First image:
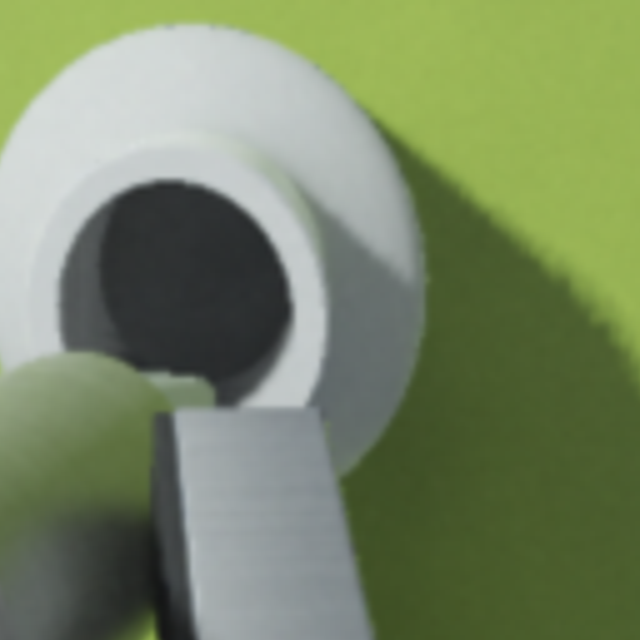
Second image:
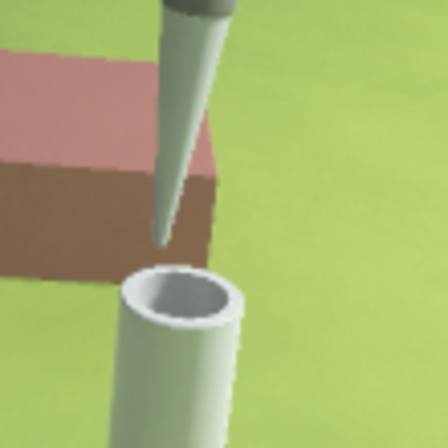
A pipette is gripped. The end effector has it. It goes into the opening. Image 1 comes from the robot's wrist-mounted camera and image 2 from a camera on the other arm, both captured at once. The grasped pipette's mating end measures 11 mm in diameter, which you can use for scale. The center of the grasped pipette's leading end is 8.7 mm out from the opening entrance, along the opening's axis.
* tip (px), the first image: (198, 398)
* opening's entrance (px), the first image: (174, 310)
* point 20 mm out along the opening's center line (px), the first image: (160, 336)
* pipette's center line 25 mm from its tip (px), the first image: (132, 452)
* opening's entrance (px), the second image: (181, 294)
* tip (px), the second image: (159, 243)
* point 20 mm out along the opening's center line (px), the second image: (193, 187)
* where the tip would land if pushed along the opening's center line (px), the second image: (155, 289)
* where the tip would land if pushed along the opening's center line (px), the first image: (203, 383)
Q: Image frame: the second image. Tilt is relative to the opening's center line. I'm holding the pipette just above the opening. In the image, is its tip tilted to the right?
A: No
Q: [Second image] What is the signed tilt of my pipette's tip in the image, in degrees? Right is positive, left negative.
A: -3°
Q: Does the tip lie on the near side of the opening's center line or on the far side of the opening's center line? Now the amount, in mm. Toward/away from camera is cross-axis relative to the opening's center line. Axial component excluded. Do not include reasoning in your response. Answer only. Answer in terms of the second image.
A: 1.0 mm to the far side
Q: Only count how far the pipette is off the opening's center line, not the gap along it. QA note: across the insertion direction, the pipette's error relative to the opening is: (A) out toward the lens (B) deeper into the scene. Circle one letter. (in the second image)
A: B
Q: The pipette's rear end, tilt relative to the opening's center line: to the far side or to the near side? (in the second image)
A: far side
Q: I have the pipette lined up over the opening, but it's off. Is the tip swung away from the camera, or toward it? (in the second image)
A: Toward the camera.
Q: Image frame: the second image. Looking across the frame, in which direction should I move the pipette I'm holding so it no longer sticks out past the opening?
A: To the right.
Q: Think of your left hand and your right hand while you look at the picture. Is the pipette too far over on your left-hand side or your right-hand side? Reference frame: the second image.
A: It's too far over on the left-hand side.
